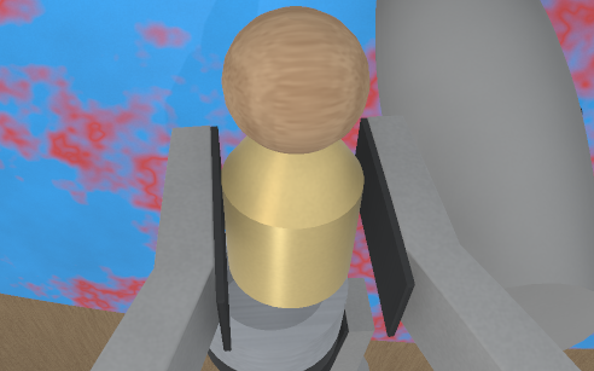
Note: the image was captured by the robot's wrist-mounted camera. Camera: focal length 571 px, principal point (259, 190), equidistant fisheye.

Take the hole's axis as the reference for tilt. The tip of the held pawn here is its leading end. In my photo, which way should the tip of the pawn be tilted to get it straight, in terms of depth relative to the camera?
Away from the camera
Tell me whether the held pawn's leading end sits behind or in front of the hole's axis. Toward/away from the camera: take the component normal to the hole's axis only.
In front
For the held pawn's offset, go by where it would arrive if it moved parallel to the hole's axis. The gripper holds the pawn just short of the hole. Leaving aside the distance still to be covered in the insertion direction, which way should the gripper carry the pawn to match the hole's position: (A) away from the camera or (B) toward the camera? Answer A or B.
A
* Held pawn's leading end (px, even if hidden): (289, 258)
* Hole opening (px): (270, 280)
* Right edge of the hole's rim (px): (327, 281)
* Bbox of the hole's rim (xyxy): [214, 235, 327, 330]
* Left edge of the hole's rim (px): (214, 278)
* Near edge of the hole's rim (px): (268, 330)
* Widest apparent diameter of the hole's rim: 113 px
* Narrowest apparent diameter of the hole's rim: 95 px
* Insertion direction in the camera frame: [0.01, 0.66, 0.75]
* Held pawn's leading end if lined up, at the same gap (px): (270, 250)
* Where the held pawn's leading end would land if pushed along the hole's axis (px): (287, 287)
